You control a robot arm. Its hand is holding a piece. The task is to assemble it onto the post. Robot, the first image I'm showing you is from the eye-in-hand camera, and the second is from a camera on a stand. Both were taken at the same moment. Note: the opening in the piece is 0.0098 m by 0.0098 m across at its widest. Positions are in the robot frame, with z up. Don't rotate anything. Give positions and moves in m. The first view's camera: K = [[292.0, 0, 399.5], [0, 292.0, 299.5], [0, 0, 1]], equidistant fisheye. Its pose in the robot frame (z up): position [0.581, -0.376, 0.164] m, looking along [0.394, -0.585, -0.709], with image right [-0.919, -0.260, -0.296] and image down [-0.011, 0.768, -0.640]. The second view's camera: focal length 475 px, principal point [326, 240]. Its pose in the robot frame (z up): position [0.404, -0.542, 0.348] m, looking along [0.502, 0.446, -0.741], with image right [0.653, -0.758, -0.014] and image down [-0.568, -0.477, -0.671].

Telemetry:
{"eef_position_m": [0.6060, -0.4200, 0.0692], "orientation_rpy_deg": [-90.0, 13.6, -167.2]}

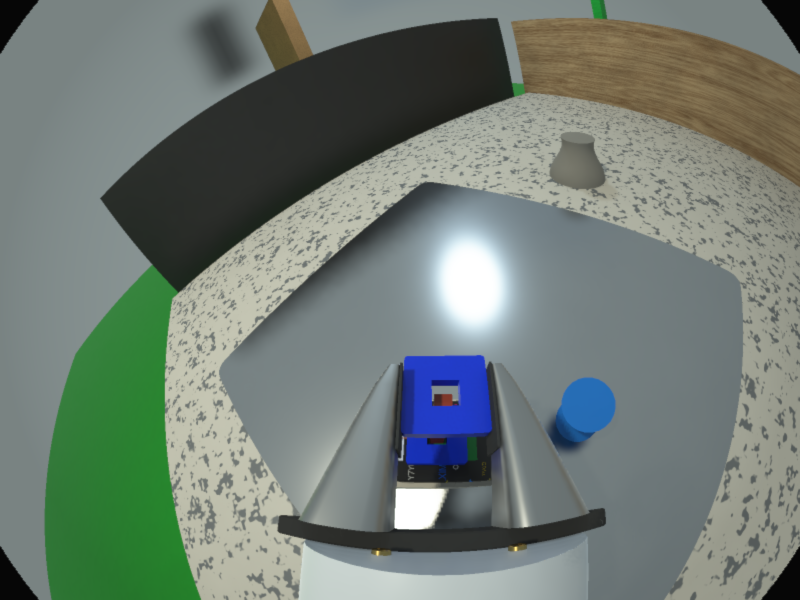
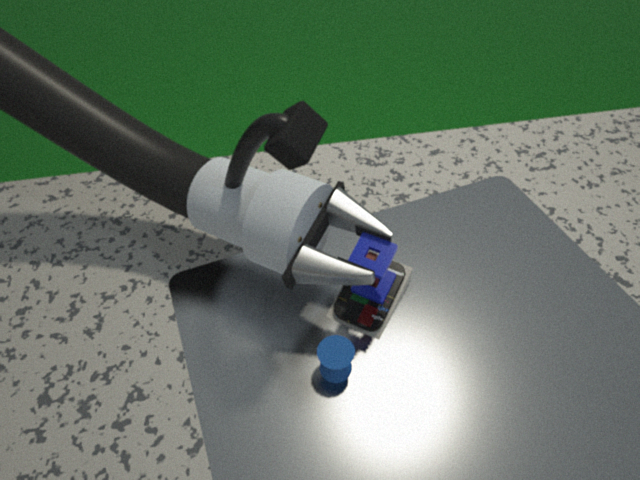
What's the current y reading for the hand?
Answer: -0.4200
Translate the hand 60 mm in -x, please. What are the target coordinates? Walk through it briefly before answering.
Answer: Now at [0.6060, -0.4200, 0.0692]
Move by [-0.0600, 0.0000, 0.0000]
x: 0.6060 - 0.0600 = 0.5460
y: -0.4200 + 0.0000 = -0.4200
z: 0.0692 + 0.0000 = 0.0692
Answer: [0.5460, -0.4200, 0.0692]
